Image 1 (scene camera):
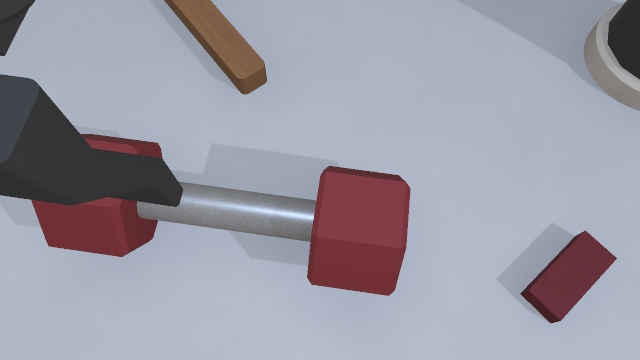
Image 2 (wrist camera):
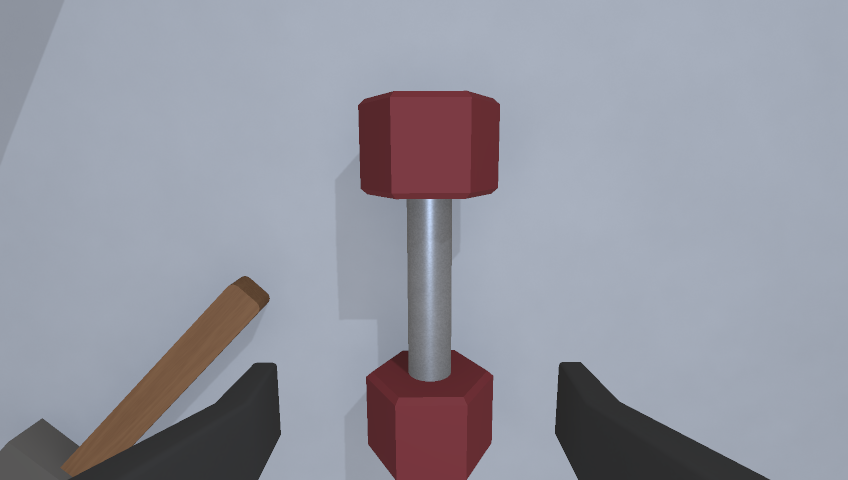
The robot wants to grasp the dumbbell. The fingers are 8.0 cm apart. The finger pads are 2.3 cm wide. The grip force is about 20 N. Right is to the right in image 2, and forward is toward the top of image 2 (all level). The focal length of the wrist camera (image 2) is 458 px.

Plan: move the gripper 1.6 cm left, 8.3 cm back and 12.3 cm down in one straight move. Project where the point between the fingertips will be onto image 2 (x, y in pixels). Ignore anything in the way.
[391, 421]

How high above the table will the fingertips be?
2.8 cm

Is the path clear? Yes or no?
No
